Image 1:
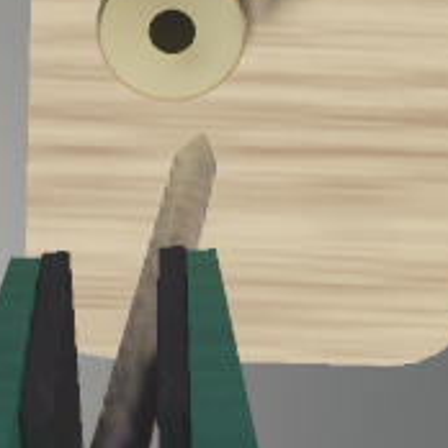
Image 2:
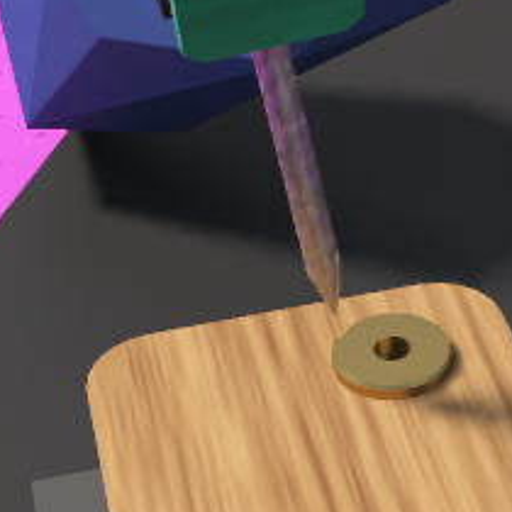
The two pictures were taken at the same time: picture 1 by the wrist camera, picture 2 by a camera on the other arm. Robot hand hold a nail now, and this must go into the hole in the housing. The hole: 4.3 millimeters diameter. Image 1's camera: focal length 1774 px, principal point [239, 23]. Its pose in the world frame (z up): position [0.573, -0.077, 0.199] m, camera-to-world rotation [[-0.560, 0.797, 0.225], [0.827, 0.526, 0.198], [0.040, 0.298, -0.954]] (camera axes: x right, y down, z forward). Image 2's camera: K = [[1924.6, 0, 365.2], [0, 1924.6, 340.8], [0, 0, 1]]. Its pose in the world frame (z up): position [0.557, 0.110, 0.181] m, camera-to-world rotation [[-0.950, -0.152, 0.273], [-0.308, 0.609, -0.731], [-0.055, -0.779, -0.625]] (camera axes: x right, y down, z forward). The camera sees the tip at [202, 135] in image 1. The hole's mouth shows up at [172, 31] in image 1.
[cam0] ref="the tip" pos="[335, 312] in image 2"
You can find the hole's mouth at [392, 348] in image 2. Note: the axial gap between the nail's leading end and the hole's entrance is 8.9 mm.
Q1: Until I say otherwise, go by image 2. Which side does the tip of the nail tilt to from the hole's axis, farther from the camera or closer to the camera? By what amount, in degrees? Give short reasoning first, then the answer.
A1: If it were straight, the nail would be seen about 52° from end-on
It's seen about 59° from end-on
Its rear end leans 59 - 52 = 7° farther from the camera, so its tip points closer to the camera
Answer: 7° closer
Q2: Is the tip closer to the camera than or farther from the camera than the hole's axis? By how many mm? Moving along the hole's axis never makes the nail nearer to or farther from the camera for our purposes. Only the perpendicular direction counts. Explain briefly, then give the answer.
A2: Image 2: tip at [335, 312], hole at [392, 348]
Image 1: tip at [202, 135], hole at [172, 31]
Let g be the gap along the axis, d the offset away from image 2's camera, and s the offset to the right in image 2
s ≈ -6.1 mm
In image 2 it looks 4.2 mm out along the axis: 0.78 g + 0.63 d + 0.01 s = 4.2
In image 1 it looks 2.6 mm across the axis (right is positive): -0.97 d + 0.24 s = 2.6
Solving: g = 8.8 mm, d = -4.2 mm
Answer: 4.2 mm closer
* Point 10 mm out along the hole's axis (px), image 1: [172, 66]
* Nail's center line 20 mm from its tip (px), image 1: [171, 252]
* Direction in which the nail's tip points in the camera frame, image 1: [0.10, -0.40, 0.91]
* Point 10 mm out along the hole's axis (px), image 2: [388, 277]
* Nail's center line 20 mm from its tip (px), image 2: [295, 151]
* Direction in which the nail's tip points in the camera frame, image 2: [0.20, 0.83, 0.53]
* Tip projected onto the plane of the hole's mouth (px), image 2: [340, 375]
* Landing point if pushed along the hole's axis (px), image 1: [200, 101]
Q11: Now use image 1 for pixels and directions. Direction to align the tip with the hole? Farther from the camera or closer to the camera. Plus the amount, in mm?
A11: 6.9 mm closer
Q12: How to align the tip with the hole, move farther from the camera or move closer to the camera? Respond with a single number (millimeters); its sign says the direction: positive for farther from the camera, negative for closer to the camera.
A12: -6.9
